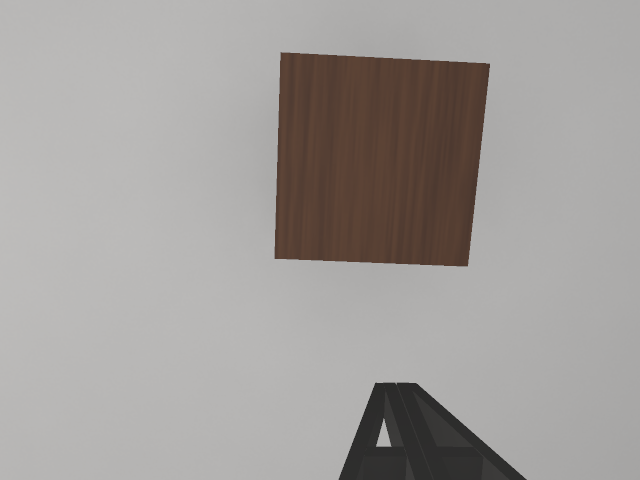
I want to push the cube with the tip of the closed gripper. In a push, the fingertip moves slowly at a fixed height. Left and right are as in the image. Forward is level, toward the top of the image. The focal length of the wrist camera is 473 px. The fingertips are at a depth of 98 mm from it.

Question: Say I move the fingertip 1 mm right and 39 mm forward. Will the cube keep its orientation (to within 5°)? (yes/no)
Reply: no
